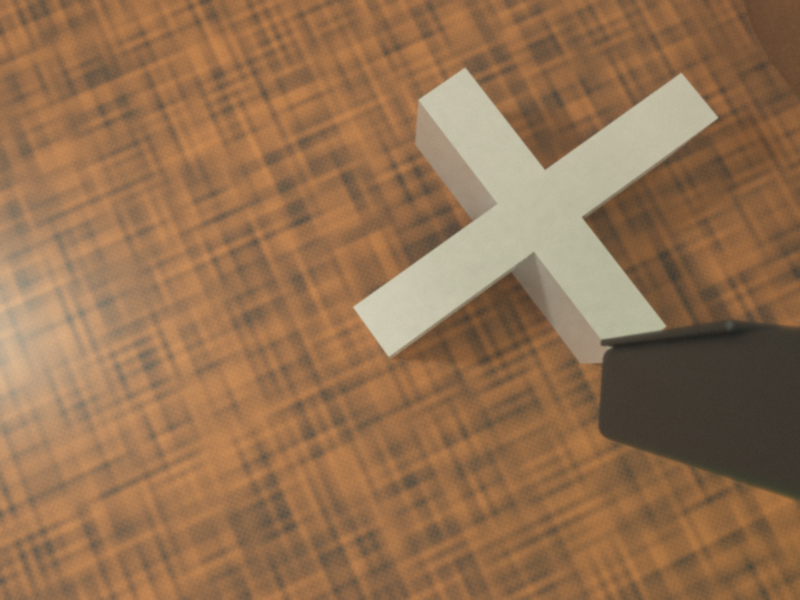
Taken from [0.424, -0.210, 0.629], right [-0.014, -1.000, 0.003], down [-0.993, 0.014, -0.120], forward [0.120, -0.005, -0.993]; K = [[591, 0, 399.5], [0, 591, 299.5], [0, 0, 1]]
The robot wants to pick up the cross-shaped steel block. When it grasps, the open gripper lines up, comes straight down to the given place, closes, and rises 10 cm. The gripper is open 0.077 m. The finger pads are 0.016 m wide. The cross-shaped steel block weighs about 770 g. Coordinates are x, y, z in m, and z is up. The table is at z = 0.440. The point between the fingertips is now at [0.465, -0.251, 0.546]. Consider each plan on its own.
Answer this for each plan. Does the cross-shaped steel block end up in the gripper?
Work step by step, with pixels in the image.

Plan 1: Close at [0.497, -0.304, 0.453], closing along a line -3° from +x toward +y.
Open fingertips: [700, 253] and [693, 17]
Their height above the table: 0.013 m
Way in: clear.
The fingers overlap it by 0.020 m from their tips.
They meet a corner or a slope.
That's too steep for friction to hold.
Answer: No.

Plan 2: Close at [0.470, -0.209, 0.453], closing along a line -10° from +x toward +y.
Open fingertips: [370, 343] and [412, 100]
Their height above the table: 0.013 m
Way in: a finger hits the cross-shaped steel block at [396, 345].
Answer: No.
